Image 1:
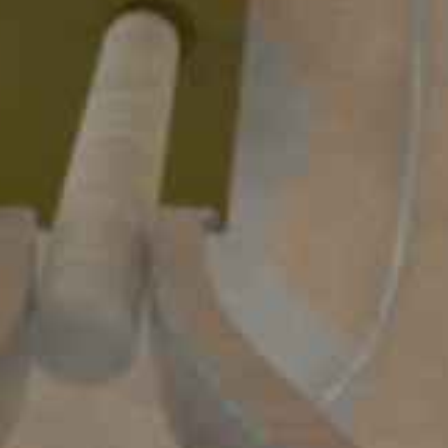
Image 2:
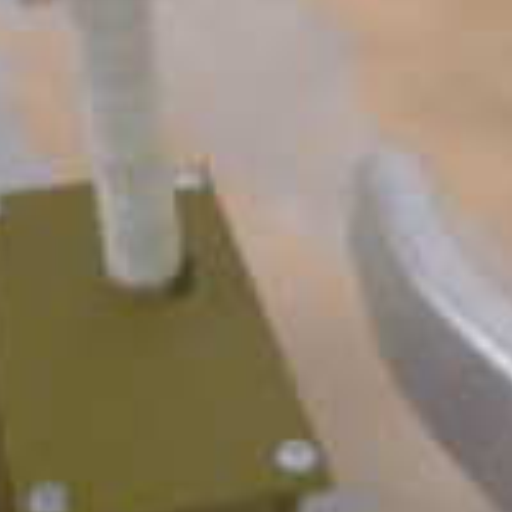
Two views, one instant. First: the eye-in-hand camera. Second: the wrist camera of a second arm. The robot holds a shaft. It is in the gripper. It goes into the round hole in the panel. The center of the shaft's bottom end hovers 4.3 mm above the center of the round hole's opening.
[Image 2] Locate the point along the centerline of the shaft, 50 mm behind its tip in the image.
x=117, y=69
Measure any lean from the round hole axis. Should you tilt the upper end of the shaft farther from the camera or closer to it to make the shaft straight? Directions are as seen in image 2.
closer
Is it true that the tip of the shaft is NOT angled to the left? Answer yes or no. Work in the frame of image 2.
yes
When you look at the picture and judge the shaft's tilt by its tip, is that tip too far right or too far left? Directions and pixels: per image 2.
The tip is too far right.
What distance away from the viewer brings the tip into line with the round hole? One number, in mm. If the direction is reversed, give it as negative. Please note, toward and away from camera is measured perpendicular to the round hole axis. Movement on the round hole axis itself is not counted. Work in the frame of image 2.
1
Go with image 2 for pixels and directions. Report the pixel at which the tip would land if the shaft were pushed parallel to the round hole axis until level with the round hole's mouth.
x=143, y=274
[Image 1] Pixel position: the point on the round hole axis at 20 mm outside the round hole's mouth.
x=155, y=87
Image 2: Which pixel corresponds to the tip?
x=144, y=260
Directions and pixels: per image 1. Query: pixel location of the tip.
x=141, y=45
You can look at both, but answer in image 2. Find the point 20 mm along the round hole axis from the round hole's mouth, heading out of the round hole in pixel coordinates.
x=158, y=206
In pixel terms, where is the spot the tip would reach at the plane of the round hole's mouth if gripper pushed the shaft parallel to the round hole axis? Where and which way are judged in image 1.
x=140, y=35
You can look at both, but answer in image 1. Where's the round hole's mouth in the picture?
x=150, y=35
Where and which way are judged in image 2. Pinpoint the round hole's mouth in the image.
x=152, y=273
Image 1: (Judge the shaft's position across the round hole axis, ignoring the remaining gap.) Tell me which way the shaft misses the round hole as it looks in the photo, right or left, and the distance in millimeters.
Left, 2 millimeters
